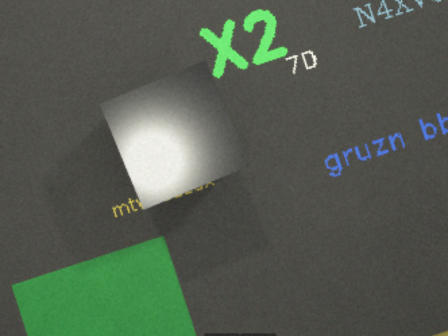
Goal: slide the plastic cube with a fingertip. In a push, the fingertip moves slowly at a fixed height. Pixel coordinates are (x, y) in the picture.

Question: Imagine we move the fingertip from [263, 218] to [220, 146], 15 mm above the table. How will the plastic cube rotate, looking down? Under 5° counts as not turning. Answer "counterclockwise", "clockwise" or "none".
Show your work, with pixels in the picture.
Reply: In the picture, it goes mostly up.
The center of mass is at [172, 137].
The push's line passes right of the center of mass.
Pushing up, right of the center of mass, turns it counterclockwise.
Answer: counterclockwise
